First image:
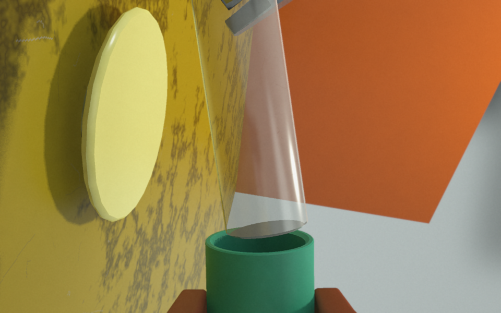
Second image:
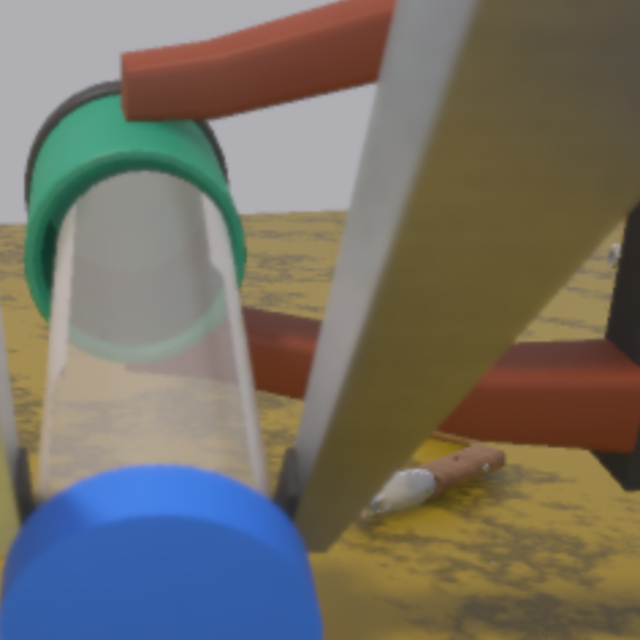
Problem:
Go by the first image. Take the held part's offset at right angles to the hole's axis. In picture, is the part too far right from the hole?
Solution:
Yes

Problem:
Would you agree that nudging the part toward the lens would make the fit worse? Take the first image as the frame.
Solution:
Yes

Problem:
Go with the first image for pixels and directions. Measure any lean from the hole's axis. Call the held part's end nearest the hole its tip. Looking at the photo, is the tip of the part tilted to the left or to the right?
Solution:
To the right.

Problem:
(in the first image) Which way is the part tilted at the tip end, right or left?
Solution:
Right
